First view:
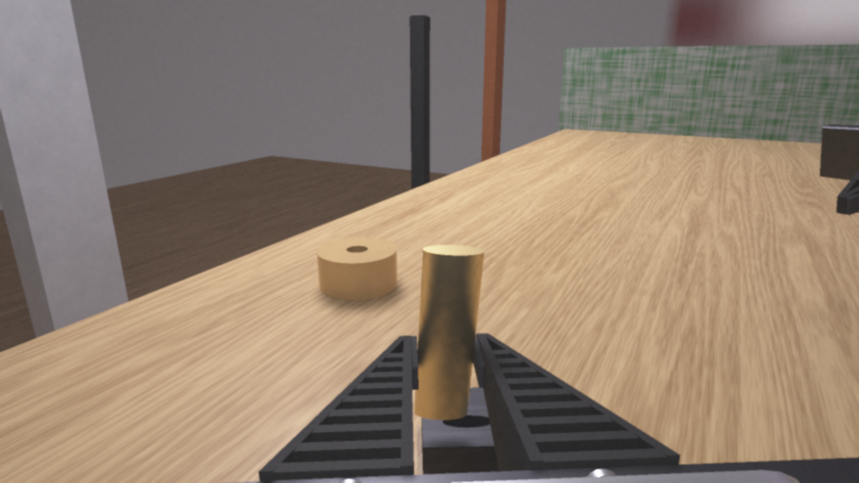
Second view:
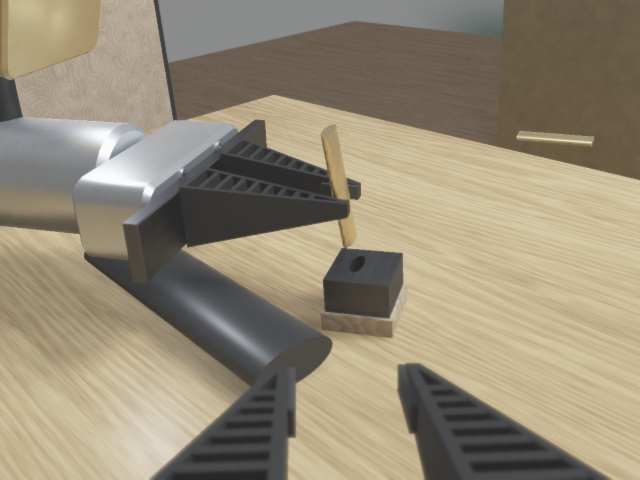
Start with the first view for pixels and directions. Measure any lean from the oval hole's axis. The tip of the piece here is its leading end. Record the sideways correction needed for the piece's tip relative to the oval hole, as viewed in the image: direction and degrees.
Right, 3°

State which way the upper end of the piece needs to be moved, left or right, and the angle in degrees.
Left, 3 degrees

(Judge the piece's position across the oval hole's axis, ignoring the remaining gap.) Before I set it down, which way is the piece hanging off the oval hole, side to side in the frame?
Left

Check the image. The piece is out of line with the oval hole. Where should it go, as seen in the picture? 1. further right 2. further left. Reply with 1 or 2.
1

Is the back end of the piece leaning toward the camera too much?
Yes

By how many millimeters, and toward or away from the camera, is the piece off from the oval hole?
6 mm toward the camera.

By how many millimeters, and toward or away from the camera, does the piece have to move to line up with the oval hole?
6 mm away from the camera.
